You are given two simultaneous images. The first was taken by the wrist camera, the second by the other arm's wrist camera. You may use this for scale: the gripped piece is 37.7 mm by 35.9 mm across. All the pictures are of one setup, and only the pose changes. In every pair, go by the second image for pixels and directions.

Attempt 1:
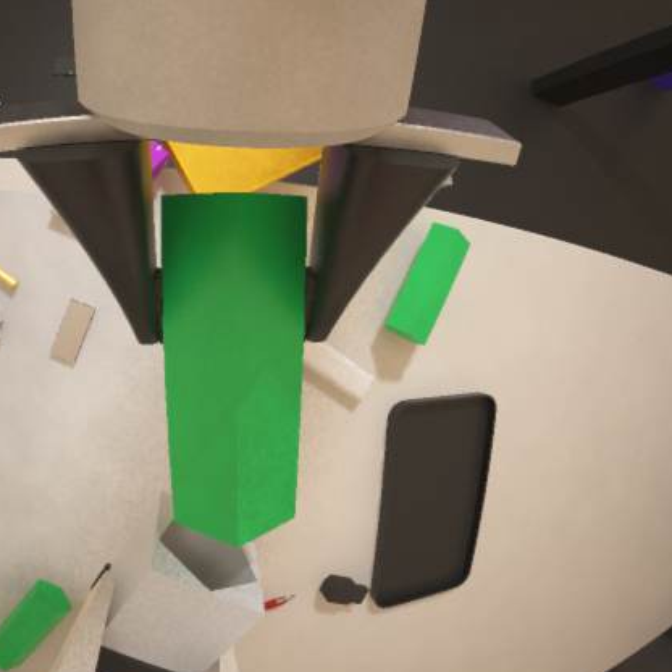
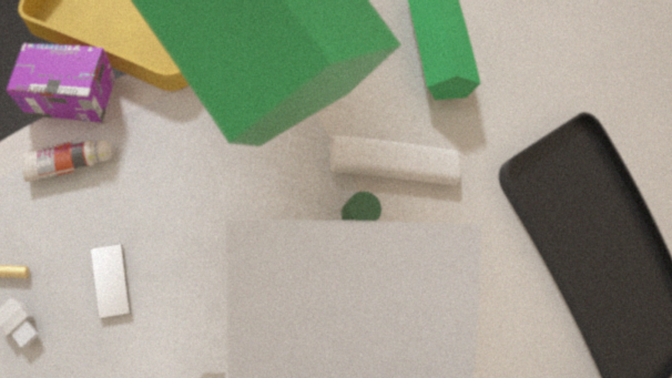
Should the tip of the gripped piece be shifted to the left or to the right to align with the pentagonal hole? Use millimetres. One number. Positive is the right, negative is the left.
3.9
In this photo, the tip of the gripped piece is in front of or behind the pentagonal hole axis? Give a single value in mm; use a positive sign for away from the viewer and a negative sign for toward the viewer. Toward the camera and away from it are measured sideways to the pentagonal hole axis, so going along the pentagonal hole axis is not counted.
-6.6
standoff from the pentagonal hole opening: 23.7 mm

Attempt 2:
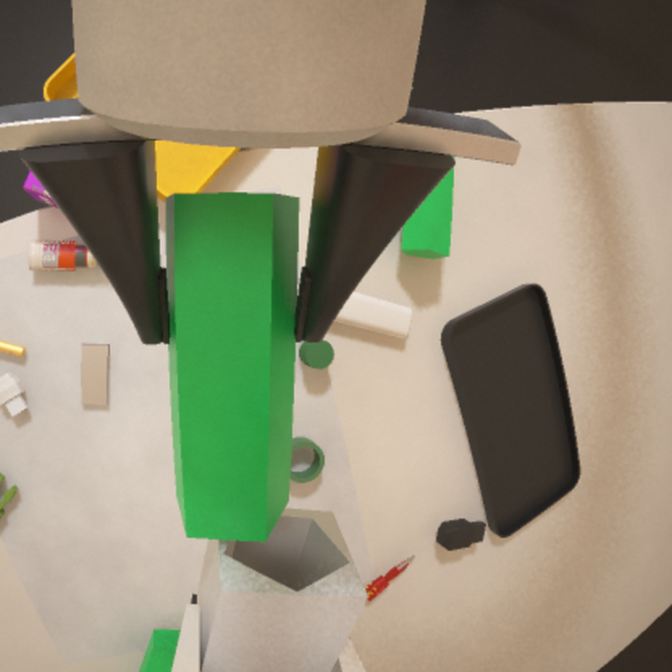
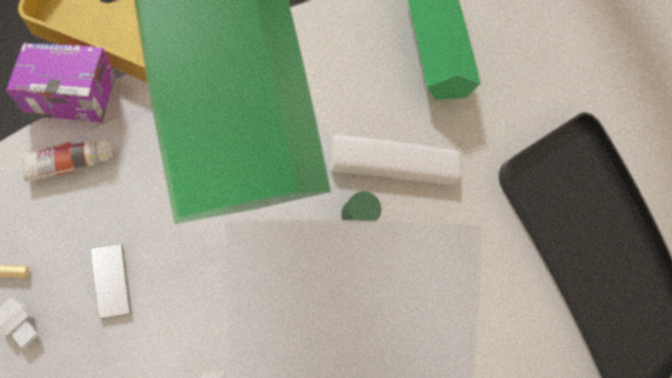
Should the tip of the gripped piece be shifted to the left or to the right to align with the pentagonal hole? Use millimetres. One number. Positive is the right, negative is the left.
18.4
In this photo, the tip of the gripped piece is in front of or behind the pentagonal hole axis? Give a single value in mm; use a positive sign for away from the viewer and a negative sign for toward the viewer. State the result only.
10.3
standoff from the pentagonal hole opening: 3.6 mm

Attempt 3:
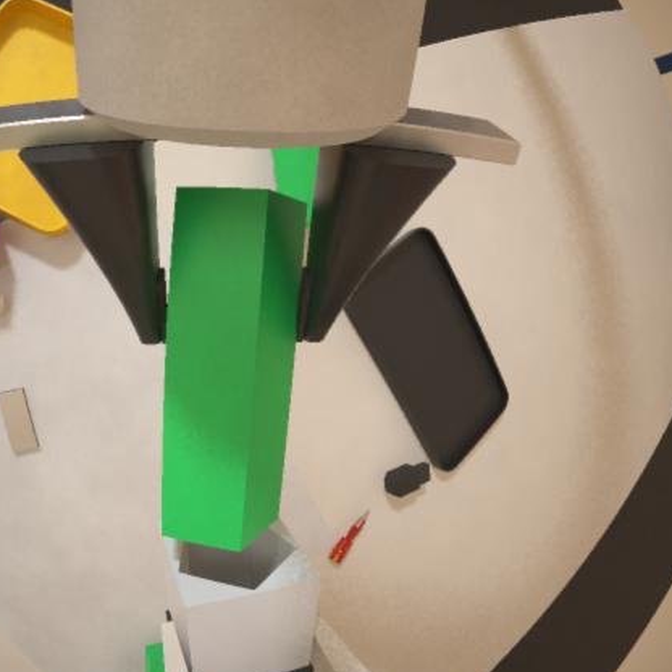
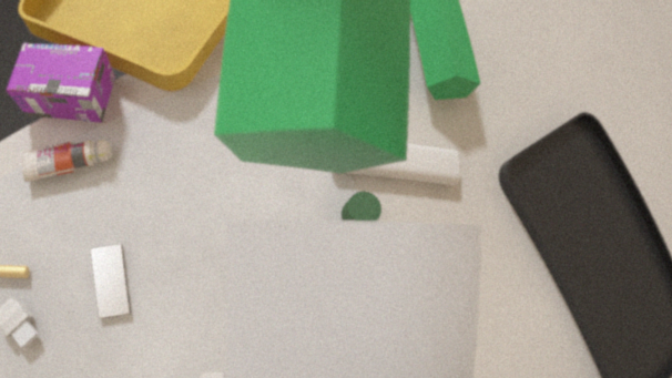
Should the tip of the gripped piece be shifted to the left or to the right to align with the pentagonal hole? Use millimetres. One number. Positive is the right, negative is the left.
5.6
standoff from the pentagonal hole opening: 14.0 mm

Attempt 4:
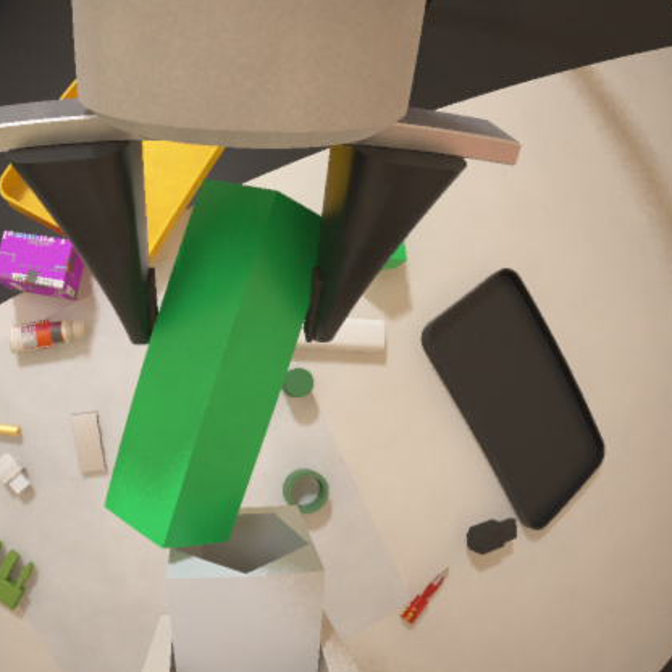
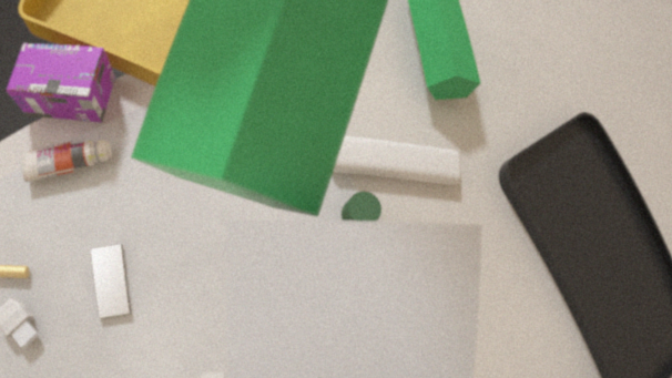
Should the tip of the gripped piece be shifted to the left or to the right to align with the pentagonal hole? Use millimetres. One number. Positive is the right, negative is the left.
22.1
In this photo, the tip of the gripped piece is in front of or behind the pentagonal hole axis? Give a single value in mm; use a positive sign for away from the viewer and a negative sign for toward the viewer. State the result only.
0.2
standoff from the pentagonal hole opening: 7.0 mm

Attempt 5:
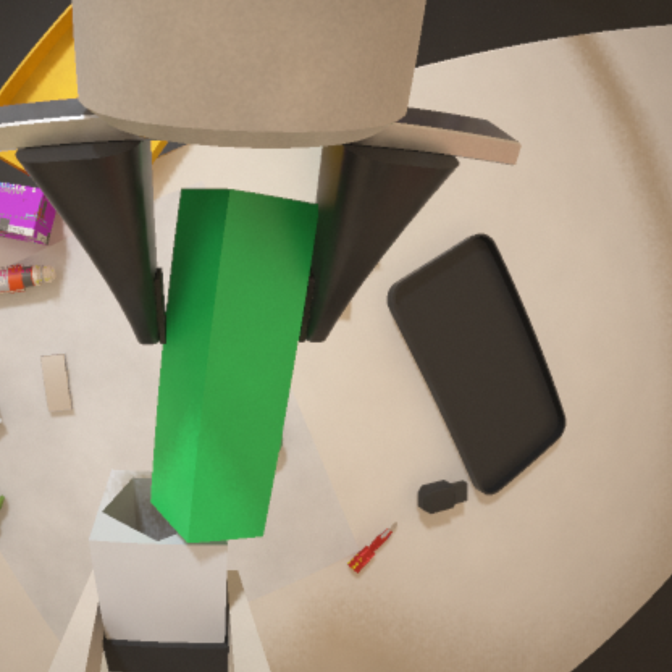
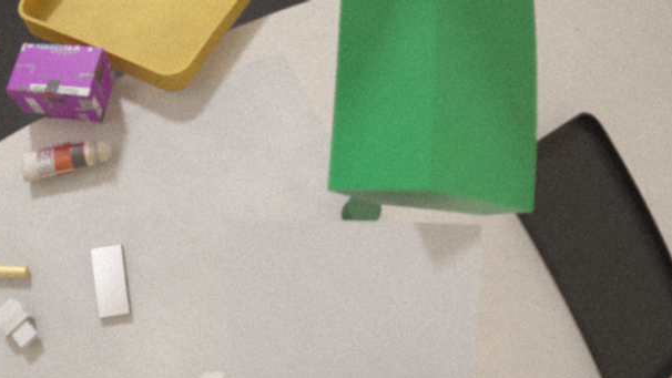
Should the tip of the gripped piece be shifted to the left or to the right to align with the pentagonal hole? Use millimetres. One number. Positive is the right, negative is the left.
-18.5
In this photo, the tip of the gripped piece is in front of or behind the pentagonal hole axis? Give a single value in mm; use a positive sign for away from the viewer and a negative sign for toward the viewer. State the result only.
-4.2
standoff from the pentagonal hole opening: 4.1 mm

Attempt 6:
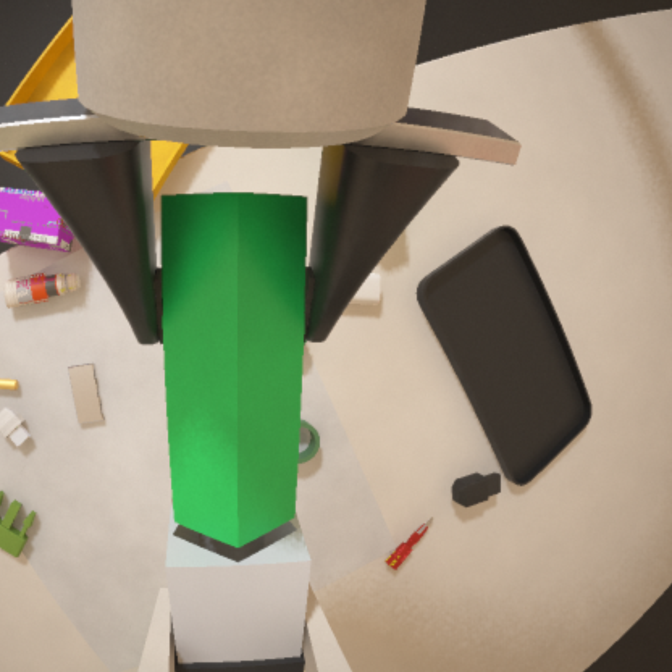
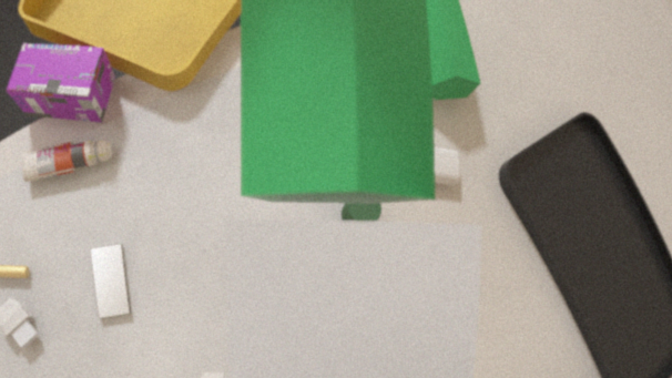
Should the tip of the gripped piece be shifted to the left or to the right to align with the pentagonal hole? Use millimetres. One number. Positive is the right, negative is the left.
0.0
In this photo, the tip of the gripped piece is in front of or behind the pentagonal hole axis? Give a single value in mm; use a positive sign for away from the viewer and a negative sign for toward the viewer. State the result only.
0.0
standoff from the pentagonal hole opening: 4.9 mm
